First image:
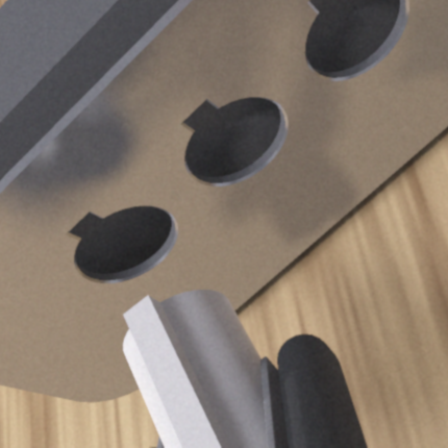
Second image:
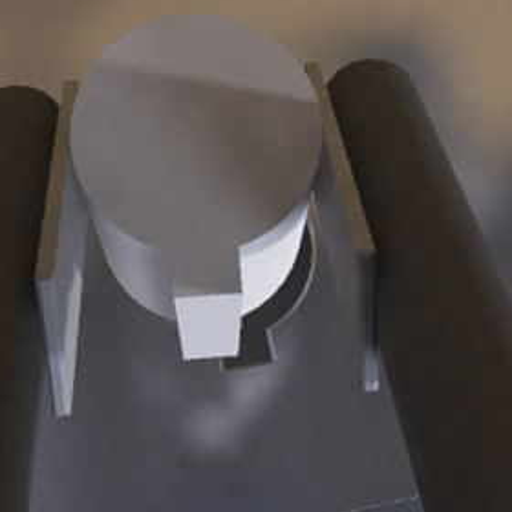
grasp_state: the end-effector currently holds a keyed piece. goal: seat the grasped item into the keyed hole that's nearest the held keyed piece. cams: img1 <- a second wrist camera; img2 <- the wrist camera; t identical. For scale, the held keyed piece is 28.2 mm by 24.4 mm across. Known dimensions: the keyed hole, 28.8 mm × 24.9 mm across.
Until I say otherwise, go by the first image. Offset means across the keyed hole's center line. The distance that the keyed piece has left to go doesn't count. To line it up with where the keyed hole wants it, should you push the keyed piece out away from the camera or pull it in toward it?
Push out
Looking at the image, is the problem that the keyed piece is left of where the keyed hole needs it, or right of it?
It's right of it.
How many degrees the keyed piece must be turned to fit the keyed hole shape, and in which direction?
7° counterclockwise
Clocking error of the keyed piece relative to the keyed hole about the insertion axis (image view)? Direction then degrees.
CW 7 deg
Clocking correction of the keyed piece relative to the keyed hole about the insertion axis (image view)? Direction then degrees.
CCW 7 deg
